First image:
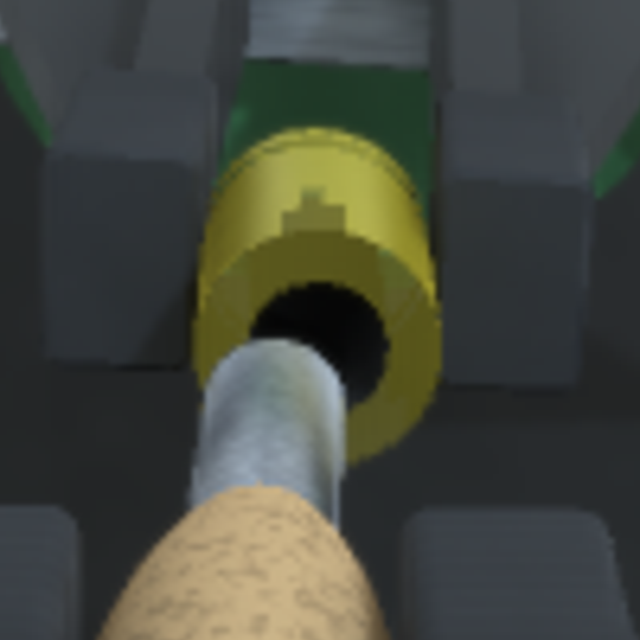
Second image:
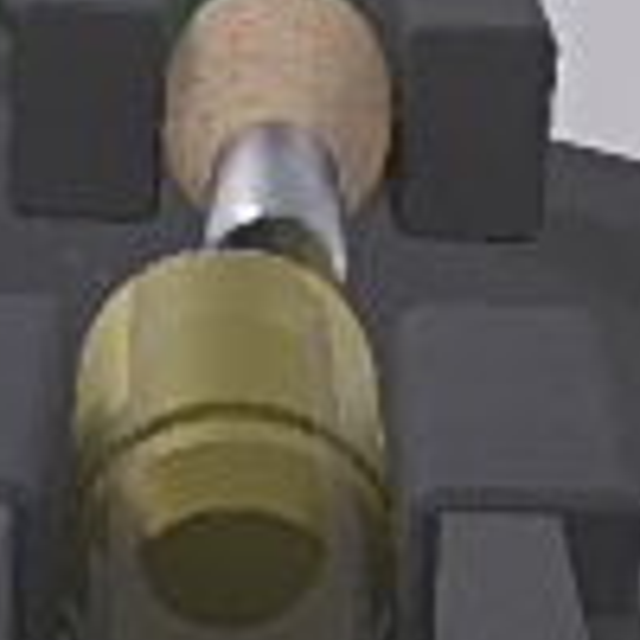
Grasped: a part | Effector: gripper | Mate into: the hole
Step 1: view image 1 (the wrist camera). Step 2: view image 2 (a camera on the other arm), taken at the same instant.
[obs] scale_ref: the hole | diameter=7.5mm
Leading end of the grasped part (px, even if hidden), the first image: (275, 398)
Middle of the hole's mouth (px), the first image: (318, 350)
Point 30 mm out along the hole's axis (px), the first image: (324, 549)
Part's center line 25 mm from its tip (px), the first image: (252, 618)
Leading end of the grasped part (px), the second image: (272, 275)
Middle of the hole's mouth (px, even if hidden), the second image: (226, 387)
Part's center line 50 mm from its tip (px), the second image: (278, 61)
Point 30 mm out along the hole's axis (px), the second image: (219, 179)
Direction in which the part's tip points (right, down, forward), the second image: [0.06, 0.30, -0.95]
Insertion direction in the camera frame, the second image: [0.09, 0.36, -0.93]
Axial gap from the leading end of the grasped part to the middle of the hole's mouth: 12 mm
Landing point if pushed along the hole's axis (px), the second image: (278, 365)
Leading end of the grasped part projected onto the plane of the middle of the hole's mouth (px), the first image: (275, 327)

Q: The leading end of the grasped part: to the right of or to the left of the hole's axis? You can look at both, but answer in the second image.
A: Right

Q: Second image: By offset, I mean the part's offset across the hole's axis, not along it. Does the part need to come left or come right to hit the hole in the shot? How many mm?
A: Left, 2 mm

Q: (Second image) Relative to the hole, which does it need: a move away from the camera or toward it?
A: away

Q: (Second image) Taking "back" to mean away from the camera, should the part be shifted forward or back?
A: back

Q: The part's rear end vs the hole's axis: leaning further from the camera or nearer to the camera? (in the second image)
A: Further

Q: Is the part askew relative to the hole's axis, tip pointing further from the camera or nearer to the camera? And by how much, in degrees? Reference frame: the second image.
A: Nearer, 4 deg

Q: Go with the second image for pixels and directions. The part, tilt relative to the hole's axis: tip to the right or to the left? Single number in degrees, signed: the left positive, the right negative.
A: 2

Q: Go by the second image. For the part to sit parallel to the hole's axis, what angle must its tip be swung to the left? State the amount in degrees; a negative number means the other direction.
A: -2
